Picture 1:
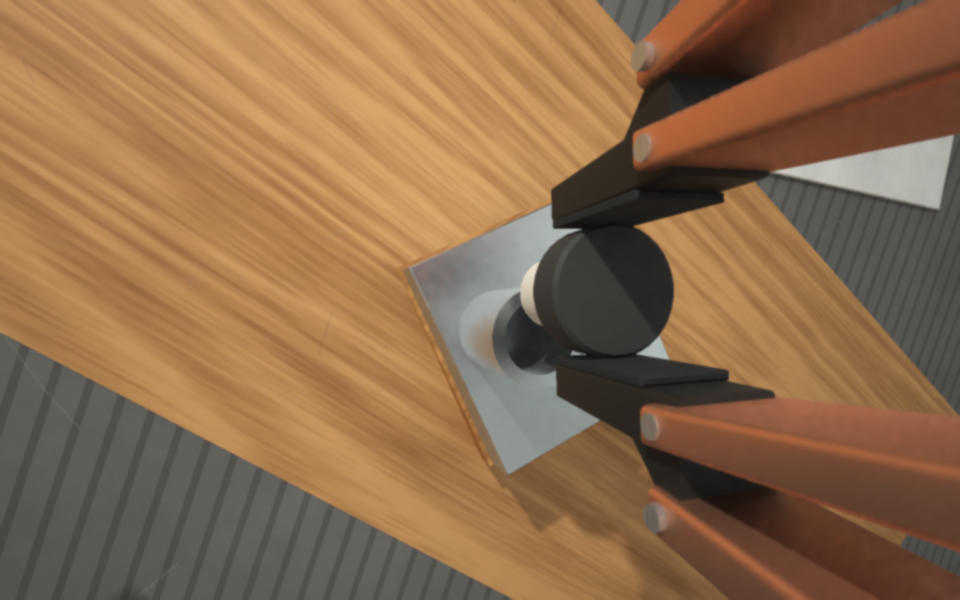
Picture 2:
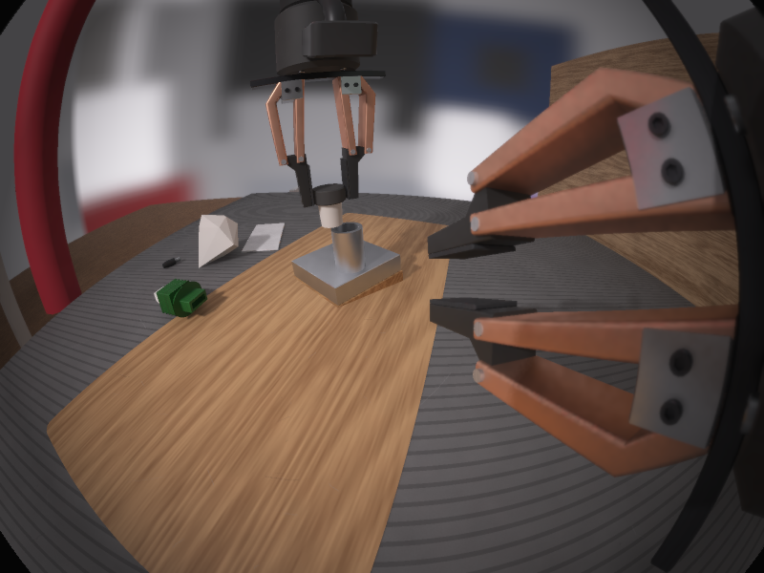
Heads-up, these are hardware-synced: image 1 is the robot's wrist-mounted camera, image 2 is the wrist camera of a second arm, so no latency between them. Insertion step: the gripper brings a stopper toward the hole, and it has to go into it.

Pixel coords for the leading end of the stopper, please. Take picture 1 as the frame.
(552, 293)
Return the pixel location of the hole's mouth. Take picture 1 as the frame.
(540, 337)
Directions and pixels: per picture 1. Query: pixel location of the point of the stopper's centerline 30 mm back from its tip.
(601, 291)
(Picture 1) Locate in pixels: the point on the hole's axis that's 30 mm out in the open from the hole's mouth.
(585, 344)
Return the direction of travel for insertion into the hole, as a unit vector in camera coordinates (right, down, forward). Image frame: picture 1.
[-0.27, 0.01, 0.96]
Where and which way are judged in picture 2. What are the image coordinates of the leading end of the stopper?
(332, 224)
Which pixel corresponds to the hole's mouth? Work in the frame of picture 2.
(346, 227)
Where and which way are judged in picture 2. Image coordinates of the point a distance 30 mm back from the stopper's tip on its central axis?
(328, 194)
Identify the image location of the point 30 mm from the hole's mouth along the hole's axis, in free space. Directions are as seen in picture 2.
(343, 198)
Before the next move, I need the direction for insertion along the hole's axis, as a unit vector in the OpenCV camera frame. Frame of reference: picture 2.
[0.04, 0.84, 0.54]
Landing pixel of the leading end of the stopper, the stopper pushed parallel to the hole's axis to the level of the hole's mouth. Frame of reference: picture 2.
(332, 229)
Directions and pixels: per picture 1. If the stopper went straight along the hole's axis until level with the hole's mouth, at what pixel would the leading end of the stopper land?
(545, 293)
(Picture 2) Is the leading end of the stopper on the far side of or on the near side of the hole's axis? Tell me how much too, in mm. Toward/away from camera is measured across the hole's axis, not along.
near side, 1 mm
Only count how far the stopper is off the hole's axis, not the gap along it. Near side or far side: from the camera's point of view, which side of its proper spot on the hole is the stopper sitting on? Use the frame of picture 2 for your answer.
Near side
